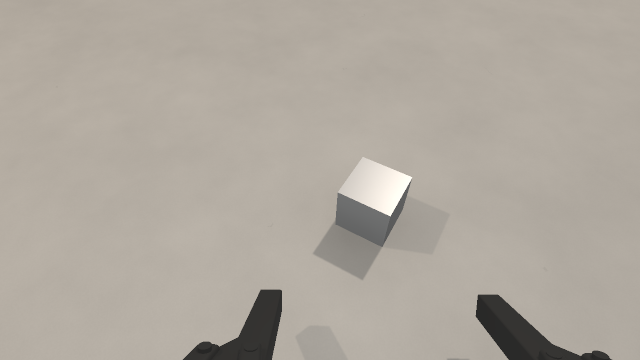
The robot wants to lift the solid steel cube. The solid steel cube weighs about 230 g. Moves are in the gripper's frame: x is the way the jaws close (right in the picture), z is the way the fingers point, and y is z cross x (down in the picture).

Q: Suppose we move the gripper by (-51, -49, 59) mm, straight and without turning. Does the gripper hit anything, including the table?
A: Yes.
